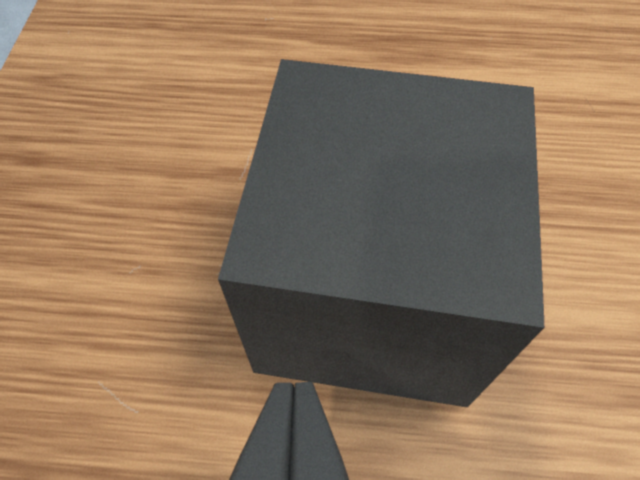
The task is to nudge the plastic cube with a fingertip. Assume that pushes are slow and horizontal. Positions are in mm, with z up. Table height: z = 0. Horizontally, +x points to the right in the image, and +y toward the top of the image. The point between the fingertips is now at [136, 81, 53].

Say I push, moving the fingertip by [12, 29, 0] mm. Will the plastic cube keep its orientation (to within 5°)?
Yes.

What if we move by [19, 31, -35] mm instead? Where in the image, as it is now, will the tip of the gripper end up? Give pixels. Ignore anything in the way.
[375, 325]

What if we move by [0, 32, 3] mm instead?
[298, 256]
